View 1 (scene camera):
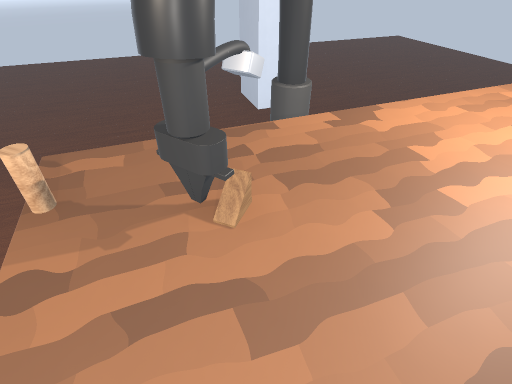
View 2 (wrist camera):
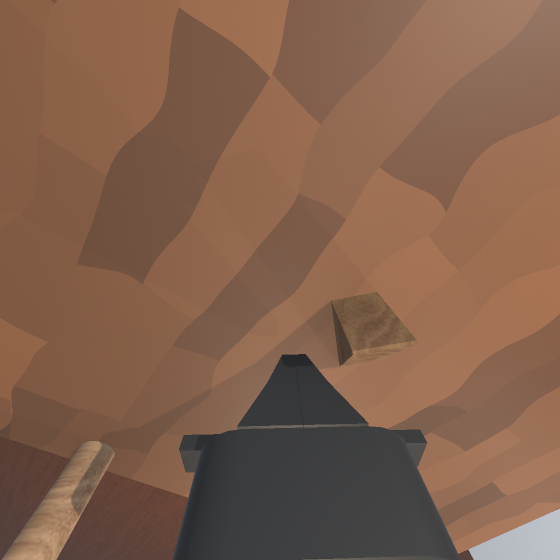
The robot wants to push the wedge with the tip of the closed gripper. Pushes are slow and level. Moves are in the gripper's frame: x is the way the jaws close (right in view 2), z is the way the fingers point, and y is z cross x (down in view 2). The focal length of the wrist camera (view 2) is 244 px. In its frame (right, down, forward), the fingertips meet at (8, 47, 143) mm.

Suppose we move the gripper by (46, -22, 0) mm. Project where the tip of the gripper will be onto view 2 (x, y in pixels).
(378, 327)

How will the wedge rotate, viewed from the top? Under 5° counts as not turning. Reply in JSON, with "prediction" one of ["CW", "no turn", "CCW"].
{"prediction": "CCW"}
